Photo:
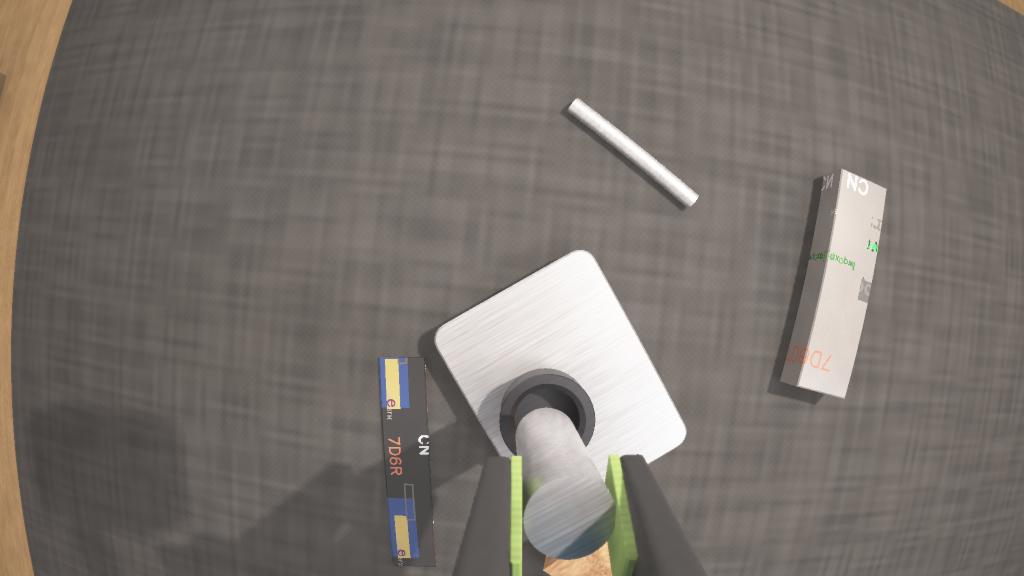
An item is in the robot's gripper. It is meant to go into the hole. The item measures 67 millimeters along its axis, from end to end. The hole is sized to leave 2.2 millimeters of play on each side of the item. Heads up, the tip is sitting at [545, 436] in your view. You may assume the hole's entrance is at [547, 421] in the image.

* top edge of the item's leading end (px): [545, 407]
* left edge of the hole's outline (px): [514, 421]
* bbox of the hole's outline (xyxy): [514, 389, 580, 452]
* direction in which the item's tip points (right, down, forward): [-0.03, -0.02, 1.00]
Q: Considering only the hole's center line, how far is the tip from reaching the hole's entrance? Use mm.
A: Hard to tell from nearly end-on: roughly 15 to 37 mm. A side view would settle it.
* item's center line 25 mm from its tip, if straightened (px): [551, 458]
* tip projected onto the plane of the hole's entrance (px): [542, 422]
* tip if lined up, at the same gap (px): [552, 436]
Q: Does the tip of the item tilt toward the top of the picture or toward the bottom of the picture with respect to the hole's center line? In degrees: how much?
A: up, 1°
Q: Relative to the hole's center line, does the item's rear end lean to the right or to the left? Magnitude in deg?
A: right, 1°
